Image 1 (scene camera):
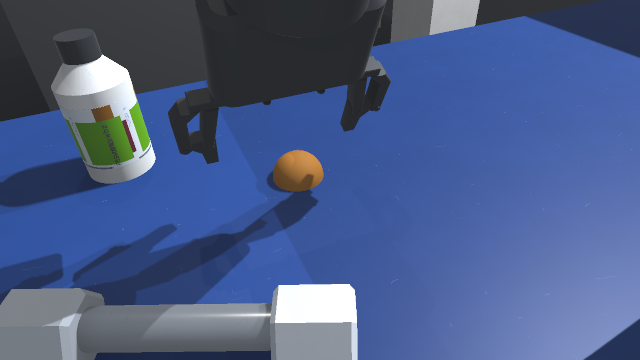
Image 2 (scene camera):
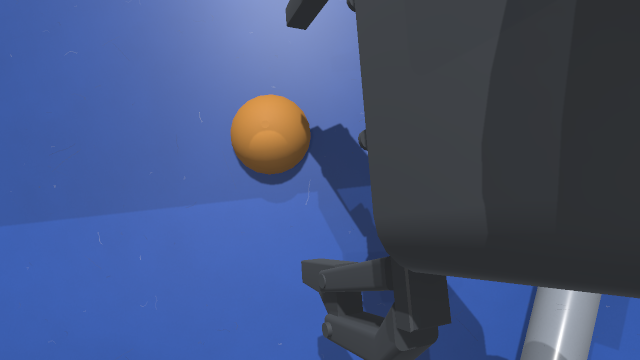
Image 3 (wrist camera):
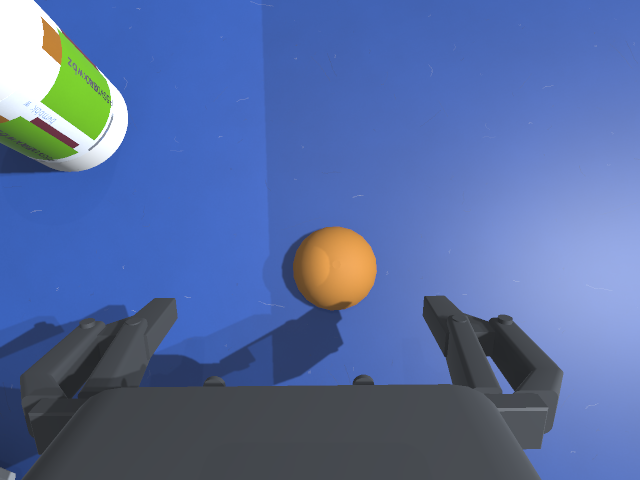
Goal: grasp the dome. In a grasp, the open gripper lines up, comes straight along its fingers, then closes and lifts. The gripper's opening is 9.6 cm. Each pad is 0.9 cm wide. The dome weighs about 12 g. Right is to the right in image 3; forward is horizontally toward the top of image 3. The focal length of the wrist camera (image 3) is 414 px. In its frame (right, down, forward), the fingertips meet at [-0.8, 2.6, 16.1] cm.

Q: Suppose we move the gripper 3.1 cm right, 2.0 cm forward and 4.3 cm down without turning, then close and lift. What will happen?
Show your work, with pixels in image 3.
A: Open fingertips: [269, 266] and [461, 264]
Their height above the table: 0.7 cm
Way in: clear.
The fingers overlap it by 1.5 cm from their tips.
Width at the pads: 4.0 cm
Once gripped, the pads press on it about 20° from head-on.
Weight: about 12 g
Center of mass: [335, 266]
The pads can hold that.
Answer: It's held firmly, and lifts cleanly.
